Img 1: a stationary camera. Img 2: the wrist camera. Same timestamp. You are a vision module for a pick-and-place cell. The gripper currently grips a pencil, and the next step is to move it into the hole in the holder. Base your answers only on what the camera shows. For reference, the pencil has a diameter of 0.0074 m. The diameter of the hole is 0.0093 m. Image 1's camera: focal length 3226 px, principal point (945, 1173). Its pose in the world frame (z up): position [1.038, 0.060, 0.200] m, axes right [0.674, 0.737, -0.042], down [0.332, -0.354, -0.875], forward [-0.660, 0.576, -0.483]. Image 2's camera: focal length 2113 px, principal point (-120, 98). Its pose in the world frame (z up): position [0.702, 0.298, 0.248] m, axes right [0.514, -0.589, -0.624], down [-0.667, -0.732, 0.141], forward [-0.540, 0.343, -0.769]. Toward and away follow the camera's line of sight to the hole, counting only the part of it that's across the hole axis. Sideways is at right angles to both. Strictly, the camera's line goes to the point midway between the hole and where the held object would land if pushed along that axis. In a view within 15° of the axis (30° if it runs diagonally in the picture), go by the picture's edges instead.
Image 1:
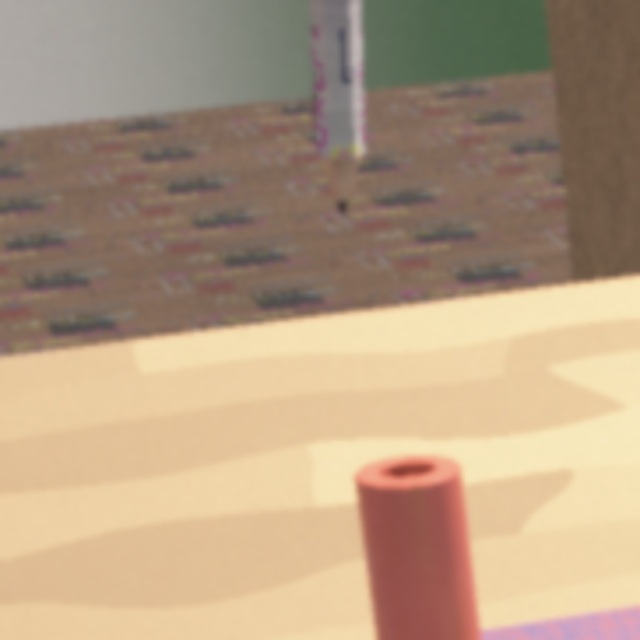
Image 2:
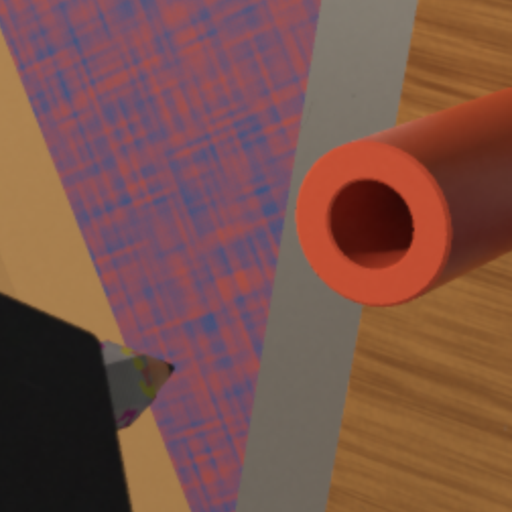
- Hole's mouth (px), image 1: (407, 469)
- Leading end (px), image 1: (342, 214)
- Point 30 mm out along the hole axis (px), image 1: (383, 280)
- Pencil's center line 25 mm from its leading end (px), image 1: (336, 46)
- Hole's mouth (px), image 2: (370, 225)
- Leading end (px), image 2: (170, 368)
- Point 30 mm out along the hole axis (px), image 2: (223, 286)
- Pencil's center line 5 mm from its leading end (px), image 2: (142, 376)
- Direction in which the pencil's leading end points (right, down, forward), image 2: [0.59, -0.04, 0.81]
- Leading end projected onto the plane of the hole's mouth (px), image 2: (376, 273)
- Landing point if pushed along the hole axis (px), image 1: (376, 471)
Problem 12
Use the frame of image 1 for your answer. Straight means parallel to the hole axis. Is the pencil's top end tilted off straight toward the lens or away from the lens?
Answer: Toward the lens, 4.3 degrees.
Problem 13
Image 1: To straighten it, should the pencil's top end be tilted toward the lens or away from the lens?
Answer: Away from the lens, 4.3 degrees.
